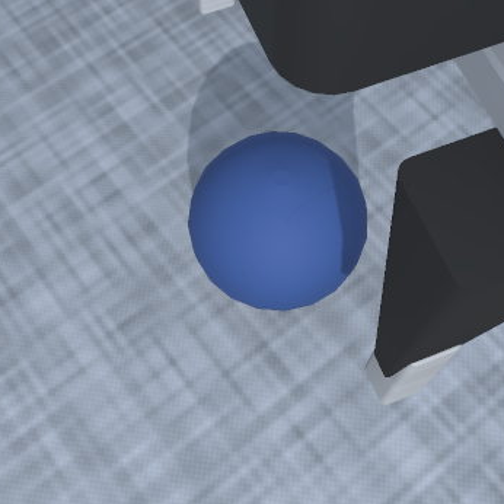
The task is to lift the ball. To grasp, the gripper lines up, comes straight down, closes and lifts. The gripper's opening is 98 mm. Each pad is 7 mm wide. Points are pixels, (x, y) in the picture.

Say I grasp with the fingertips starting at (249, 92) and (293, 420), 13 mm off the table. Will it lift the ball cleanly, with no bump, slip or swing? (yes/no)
yes
